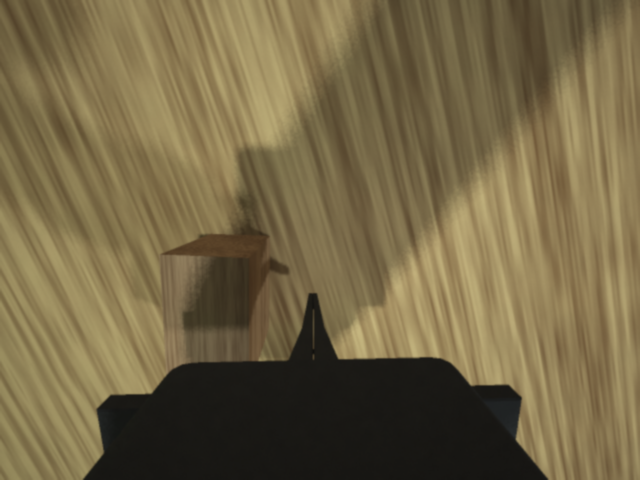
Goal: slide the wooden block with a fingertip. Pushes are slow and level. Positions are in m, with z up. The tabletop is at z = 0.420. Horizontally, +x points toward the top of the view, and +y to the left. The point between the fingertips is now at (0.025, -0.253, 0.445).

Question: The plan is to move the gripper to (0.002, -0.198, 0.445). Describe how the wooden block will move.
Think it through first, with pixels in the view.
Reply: The push goes from (312, 296) to (230, 330).
In the view, it goes mostly left.
The center of mass is at (227, 300). Projected to the push's height, it's at (230, 295).
The push's line passes below the center of mass.
Pushing left, below the center of mass, turns it clockwise.
Answer: It slides, and turns clockwise by about 35° (seen from above).

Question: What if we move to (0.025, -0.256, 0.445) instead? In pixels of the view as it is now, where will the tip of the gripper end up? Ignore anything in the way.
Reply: (317, 296)

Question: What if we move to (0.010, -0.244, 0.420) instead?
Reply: (301, 303)

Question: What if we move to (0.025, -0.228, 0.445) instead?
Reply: (274, 296)
